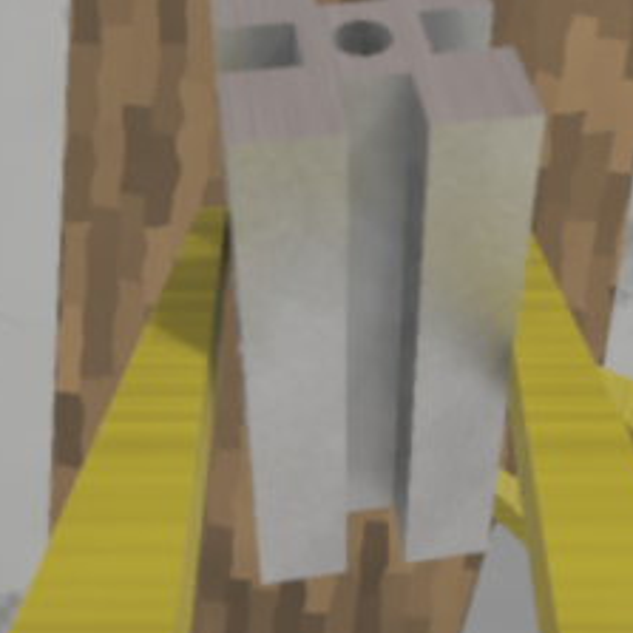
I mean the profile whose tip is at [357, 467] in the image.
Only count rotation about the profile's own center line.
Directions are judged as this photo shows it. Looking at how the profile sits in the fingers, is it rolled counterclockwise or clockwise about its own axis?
Counterclockwise

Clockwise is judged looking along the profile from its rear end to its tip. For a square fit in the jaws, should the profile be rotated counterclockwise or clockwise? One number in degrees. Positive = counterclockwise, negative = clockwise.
-8.8

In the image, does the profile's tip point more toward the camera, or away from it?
Away
